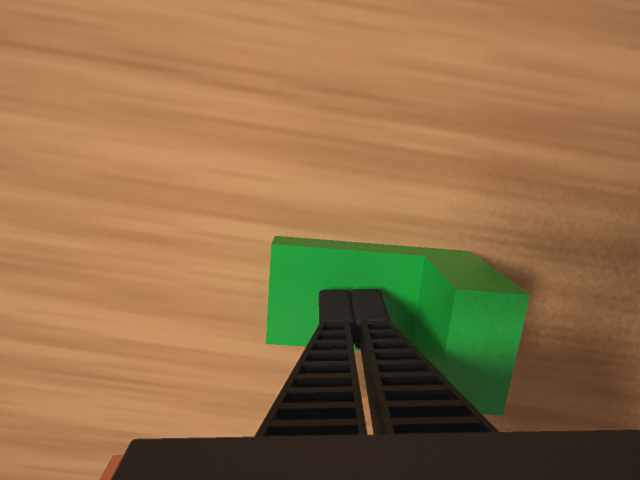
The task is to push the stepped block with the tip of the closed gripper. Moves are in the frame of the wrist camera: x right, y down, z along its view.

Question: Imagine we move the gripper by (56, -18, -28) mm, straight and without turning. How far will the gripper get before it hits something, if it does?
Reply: About 15 mm
